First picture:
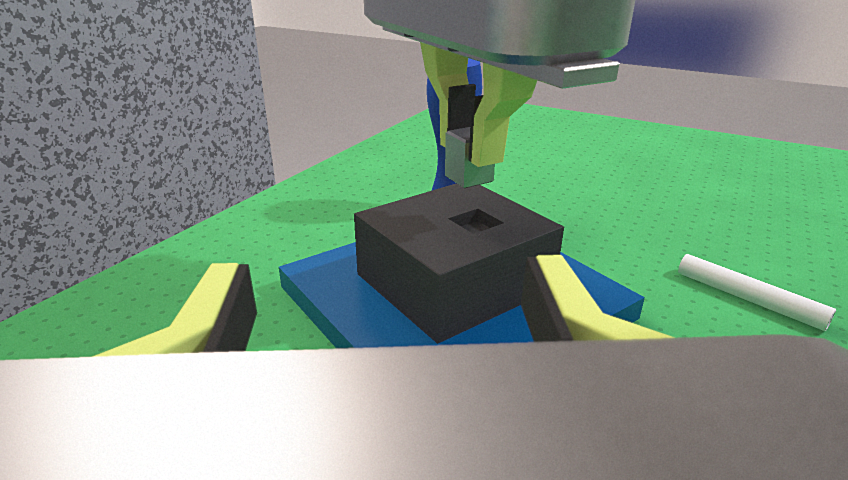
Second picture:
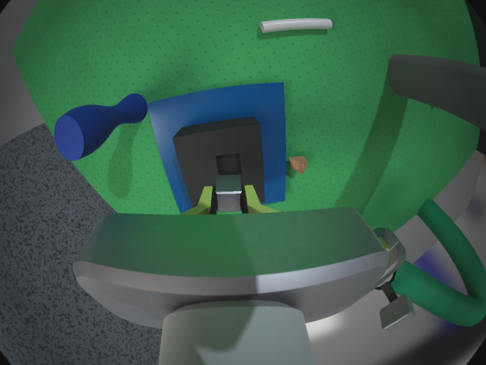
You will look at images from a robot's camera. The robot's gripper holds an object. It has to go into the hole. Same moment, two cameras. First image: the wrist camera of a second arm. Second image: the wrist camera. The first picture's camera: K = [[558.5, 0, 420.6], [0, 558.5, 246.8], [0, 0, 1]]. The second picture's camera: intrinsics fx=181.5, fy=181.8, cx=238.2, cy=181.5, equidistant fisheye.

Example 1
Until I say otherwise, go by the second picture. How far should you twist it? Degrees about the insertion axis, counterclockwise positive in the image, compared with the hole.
+7
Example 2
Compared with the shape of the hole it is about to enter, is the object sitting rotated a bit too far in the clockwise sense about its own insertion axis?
Yes
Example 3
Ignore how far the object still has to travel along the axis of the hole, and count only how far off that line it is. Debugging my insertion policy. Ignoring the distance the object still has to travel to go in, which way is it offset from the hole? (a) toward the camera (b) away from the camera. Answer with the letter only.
b
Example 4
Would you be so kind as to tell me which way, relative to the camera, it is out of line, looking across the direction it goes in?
Away from the camera
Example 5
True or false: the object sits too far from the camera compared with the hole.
True
